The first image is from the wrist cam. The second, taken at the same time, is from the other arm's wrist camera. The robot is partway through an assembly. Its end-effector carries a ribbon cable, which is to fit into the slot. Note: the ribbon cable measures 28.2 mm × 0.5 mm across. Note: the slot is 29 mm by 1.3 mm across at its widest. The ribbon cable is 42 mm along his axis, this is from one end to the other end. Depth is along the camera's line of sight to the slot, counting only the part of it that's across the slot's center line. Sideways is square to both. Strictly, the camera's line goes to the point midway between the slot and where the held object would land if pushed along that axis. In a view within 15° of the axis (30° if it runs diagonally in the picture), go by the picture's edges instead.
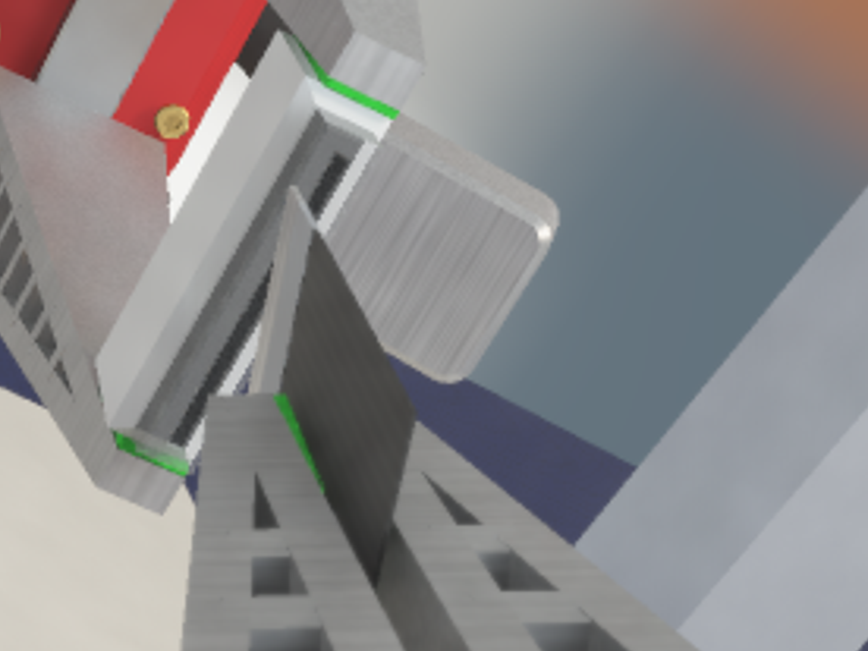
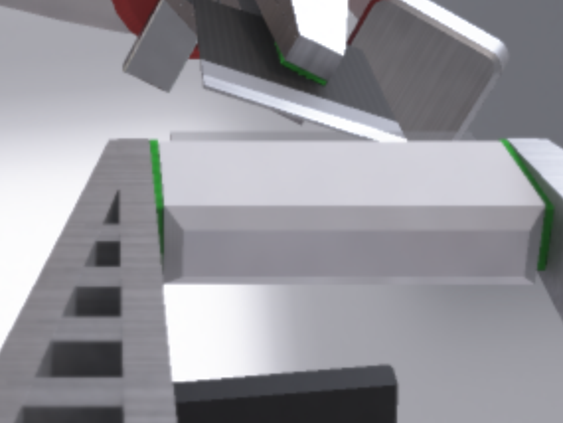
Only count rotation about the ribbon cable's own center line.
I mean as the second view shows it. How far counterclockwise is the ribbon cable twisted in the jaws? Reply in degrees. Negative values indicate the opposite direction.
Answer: 9
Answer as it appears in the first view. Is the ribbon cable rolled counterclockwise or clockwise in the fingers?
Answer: Clockwise
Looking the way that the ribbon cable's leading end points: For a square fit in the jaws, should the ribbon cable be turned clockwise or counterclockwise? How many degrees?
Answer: Counterclockwise, 9°
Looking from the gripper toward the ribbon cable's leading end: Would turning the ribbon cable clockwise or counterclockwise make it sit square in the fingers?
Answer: Counterclockwise
